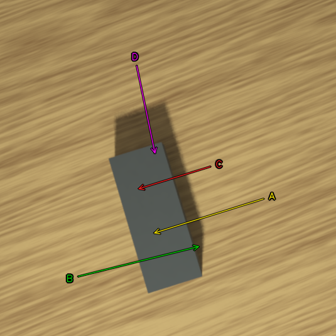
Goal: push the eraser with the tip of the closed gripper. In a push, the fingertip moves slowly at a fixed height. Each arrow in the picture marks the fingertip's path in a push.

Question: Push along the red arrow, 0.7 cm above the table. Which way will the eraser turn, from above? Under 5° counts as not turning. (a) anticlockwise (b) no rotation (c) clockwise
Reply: a
